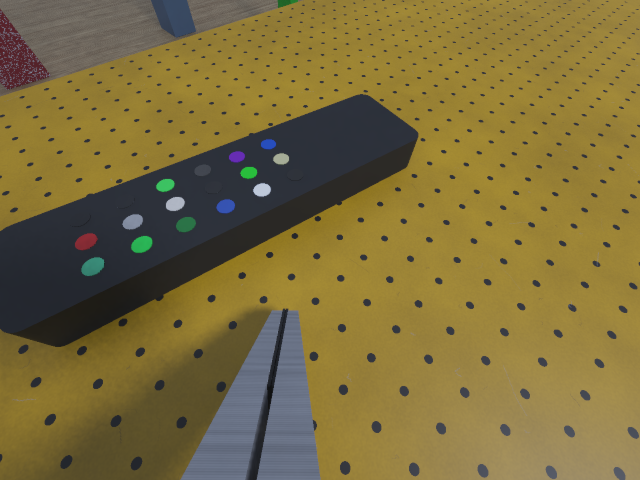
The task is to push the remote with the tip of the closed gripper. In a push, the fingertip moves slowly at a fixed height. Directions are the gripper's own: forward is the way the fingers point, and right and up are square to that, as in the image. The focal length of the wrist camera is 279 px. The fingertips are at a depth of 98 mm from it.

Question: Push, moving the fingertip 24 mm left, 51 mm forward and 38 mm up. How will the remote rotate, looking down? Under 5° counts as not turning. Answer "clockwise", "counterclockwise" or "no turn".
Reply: no turn

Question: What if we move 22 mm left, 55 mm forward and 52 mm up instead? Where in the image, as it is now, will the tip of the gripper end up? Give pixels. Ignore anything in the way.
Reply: (249, 154)
